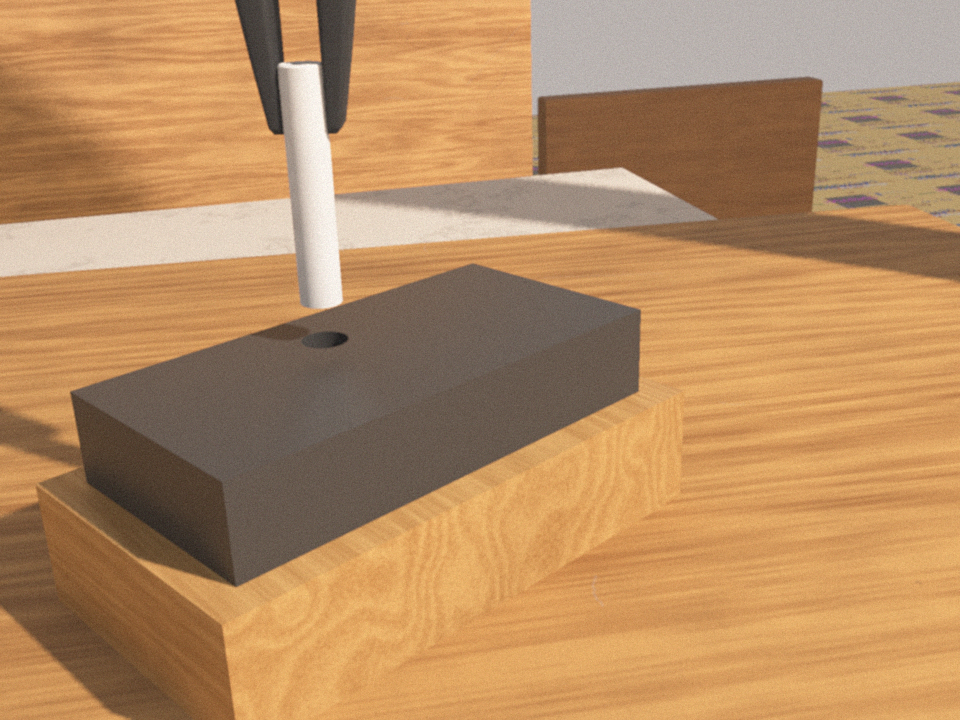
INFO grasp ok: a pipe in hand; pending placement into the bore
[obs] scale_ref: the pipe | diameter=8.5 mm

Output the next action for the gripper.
It's lined up and straight, so slide it straight in.
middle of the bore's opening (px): (324, 339)
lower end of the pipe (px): (321, 301)
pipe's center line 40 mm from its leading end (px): (303, 101)
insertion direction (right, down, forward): [0.03, 0.93, 0.38]
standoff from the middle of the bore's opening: 8.4 mm
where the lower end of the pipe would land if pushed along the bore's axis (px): (324, 340)
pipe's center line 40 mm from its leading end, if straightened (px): (303, 101)
